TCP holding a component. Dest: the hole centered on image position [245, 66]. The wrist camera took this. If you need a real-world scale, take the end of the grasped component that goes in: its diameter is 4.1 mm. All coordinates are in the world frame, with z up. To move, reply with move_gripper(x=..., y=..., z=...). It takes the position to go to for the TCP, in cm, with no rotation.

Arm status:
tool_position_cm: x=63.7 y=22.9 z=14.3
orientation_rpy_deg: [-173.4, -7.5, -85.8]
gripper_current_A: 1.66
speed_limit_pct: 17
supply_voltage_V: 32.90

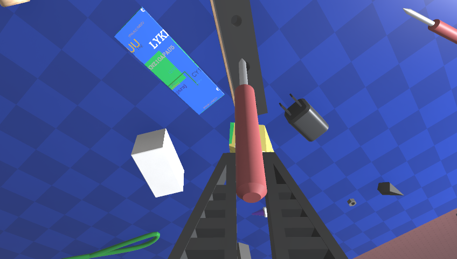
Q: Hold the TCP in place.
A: move_gripper(x=63.7, y=22.9, z=14.3)
